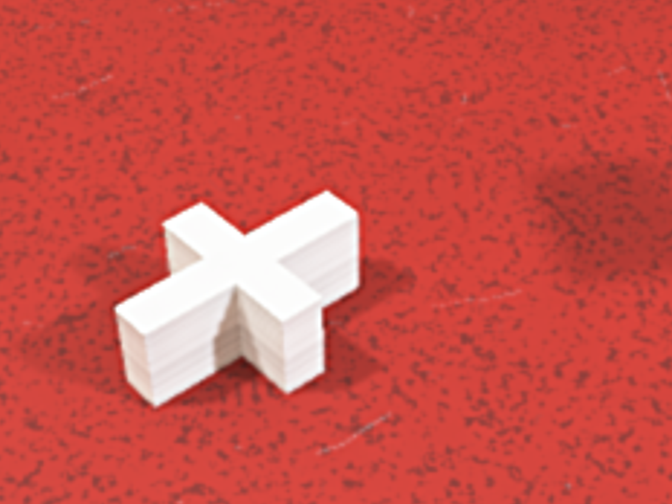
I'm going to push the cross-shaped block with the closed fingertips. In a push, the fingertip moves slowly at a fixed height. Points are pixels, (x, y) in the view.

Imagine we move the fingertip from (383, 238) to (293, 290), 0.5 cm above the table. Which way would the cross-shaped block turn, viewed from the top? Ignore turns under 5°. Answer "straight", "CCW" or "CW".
straight
